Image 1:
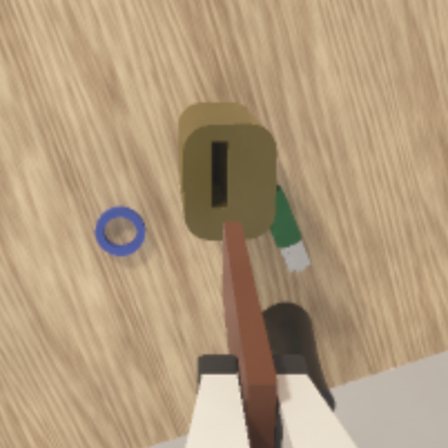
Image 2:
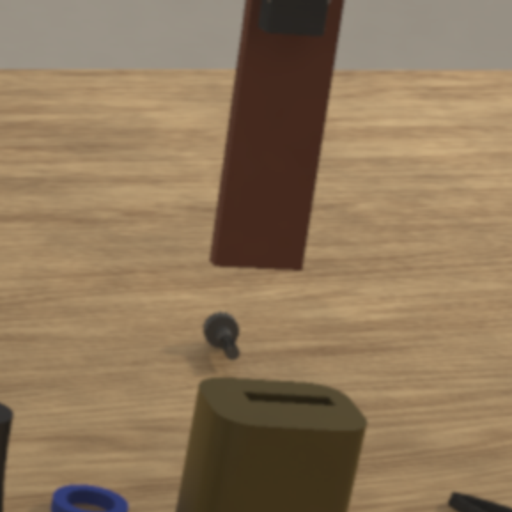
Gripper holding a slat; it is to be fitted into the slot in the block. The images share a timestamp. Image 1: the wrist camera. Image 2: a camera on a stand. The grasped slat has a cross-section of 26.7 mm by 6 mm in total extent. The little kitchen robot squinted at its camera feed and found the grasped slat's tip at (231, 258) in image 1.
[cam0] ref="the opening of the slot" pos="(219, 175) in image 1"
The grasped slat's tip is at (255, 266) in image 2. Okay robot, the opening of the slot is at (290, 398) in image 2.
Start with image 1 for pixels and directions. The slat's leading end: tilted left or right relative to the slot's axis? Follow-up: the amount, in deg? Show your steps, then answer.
Leading end at (231, 258)
50 mm back along its center line: (243, 332)
If it were straight, that would be at (251, 327)
The difference has a component of 9.8 px left
At about 3.74 px/mm, that's 9.8 / 3.74 = 2.6 mm
Its back end leans asin(2.6 / 50) = 3° that way, so its leading end points right
So: 3° right

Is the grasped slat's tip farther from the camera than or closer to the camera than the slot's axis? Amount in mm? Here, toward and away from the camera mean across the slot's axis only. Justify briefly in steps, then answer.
Image 1: leading end at (231, 258), slot at (219, 175)
Image 2: leading end at (255, 266), slot at (290, 398)
Let g be the gap along the axis, d the offset away from image 1's camera, and s the offset to the right in image 1
s ≈ -5.5 mm
In image 1 it looks 28.0 mm out along the axis: 0.26 g + 0.96 d + 0.04 s = 28.0
In image 2 it looks 36.3 mm out along the axis: 0.94 g - 0.22 d - 0.28 s = 36.3
Solving: g = 41.2 mm, d = 18.2 mm
So: 18.2 mm farther
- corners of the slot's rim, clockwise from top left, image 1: (211, 141), (228, 141), (227, 207), (211, 208)
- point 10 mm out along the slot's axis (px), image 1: (222, 181)
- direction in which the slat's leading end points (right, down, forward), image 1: [0.00, -0.33, 0.94]
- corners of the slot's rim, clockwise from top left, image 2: (243, 391), (329, 397), (336, 405), (249, 400)
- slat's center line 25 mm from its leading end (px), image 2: (267, 183)
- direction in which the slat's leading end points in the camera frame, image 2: [-0.09, 0.93, 0.35]
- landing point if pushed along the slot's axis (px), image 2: (230, 395)
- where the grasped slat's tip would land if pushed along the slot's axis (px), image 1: (220, 220)

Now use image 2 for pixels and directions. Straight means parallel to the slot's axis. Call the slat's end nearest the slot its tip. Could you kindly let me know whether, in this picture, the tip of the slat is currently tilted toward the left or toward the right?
The tip is tilted toward the right.

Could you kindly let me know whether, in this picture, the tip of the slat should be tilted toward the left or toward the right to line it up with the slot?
The tip should be tilted toward the left.
